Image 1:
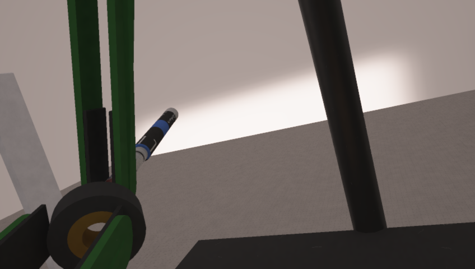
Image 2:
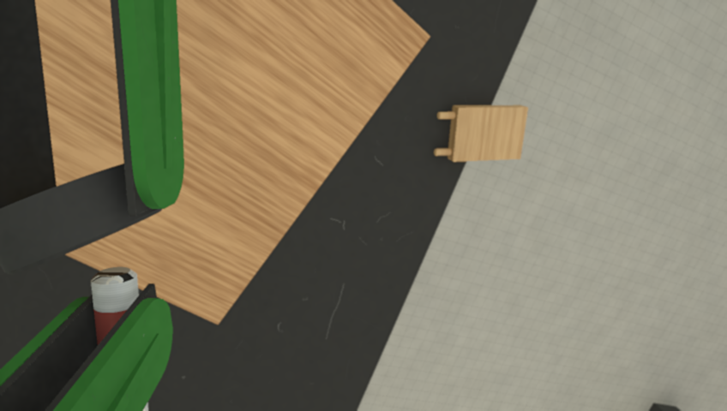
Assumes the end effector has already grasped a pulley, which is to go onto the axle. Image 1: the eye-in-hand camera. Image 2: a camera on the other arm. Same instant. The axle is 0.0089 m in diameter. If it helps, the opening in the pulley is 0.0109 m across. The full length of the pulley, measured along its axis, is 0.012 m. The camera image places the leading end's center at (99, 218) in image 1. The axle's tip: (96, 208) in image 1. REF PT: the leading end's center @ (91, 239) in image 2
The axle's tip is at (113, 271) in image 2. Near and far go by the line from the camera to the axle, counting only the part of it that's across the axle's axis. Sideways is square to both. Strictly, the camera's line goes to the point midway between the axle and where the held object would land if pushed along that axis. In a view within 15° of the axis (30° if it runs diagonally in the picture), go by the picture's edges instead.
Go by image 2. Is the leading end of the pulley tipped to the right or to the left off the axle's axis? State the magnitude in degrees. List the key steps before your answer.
Leading end at (91, 239)
10 mm back along its center line: (69, 197)
If it were straight, that would be at (87, 193)
The difference has a component of 18.5 px to the left
At about 5.53 px/mm, that's 18.5 / 5.53 = 3.3 mm
Its tail end leans asin(3.3 / 10) = 19° that way, so its leading end points to the right
Answer: 19 degrees right
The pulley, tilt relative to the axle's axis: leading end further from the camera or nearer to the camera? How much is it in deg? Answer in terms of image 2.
12 degrees nearer
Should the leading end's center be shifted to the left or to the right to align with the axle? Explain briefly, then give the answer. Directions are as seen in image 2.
Leading end at (91, 239), axle at (113, 271)
Gap along the axis ≈ 7.1 mm
Pushed straight on, it lands at (94, 271)
Its miss has a component of 18.9 px to the left
Scale that way ≈ 5.27 px/mm
Offset = 18.9 / 5.27 = 3.6 mm
Answer: Right
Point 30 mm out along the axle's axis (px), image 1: (55, 259)
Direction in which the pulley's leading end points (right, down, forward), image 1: [-0.38, -0.30, 0.87]
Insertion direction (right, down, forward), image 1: [0.01, -0.32, 0.95]
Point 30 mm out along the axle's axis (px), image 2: (100, 131)
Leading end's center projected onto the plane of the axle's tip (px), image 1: (106, 208)
